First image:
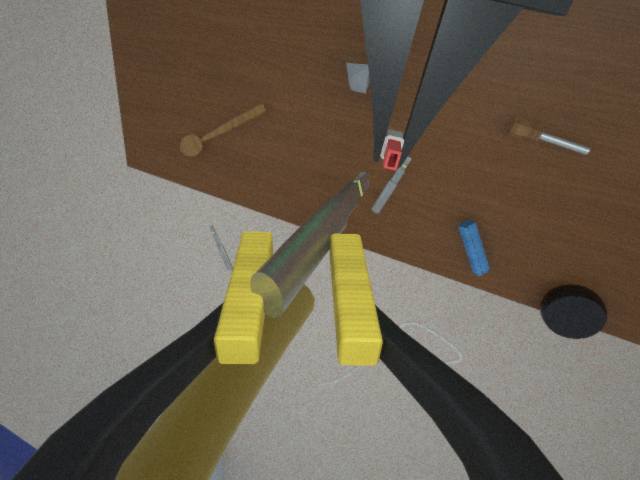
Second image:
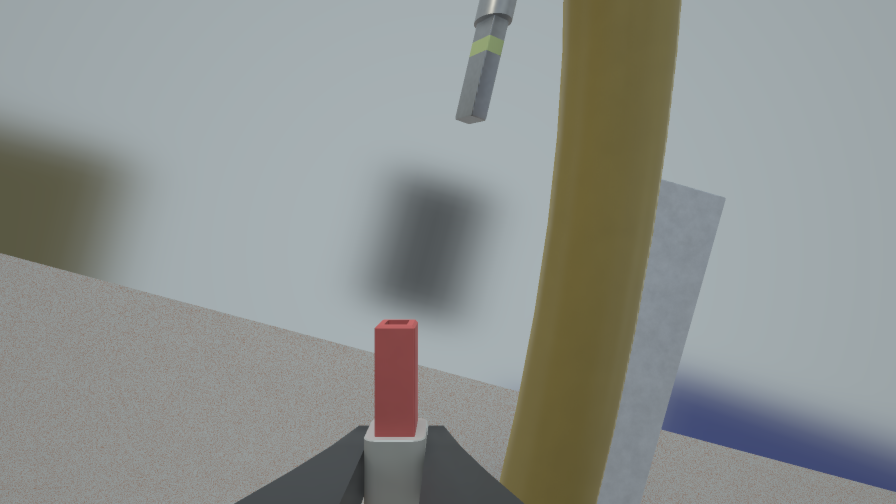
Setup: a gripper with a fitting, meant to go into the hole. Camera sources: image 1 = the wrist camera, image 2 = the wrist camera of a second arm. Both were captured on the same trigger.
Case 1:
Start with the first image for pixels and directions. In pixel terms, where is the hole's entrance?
[392, 160]
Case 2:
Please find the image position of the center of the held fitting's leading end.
[365, 179]
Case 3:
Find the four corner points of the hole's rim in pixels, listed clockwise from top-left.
[390, 152], [398, 154], [394, 167], [386, 166]
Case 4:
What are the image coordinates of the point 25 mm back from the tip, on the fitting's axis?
[343, 204]
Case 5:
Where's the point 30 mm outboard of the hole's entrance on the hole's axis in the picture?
[393, 188]
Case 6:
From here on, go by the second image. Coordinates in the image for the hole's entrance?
[397, 322]
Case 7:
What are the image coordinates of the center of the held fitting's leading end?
[470, 120]
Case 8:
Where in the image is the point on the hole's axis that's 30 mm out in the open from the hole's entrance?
[397, 121]
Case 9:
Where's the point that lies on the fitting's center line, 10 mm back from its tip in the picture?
[485, 54]
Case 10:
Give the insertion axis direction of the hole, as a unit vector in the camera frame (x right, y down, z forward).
[0.00, 1.00, -0.01]
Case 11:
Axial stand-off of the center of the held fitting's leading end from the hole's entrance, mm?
30.0 mm
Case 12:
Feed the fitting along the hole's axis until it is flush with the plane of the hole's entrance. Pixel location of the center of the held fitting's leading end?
[470, 323]
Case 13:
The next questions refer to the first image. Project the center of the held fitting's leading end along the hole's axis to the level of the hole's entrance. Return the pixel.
[368, 152]
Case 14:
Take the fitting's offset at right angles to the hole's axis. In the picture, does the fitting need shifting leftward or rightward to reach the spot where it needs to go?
It needs shifting rightward.
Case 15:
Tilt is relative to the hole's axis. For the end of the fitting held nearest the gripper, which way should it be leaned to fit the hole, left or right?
right
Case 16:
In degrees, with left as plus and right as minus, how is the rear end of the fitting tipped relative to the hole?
+13°
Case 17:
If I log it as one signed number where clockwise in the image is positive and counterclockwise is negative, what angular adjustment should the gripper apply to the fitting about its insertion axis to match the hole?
27°
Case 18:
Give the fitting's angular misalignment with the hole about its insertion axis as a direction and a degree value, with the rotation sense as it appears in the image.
anticlockwise 27 deg
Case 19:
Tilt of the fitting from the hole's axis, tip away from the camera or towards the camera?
away
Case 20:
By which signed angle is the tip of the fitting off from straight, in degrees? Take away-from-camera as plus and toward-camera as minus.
+3°
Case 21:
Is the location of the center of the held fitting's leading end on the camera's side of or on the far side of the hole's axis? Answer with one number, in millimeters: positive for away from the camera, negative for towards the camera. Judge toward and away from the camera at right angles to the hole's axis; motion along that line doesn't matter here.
-3.5
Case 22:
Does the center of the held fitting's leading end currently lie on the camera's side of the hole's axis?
yes
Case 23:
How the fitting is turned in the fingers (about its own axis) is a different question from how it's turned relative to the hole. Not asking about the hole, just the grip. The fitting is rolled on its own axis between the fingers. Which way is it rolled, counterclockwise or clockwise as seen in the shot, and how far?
Counterclockwise, 18°
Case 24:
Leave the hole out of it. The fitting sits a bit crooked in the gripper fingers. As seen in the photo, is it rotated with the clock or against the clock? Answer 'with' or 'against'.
against
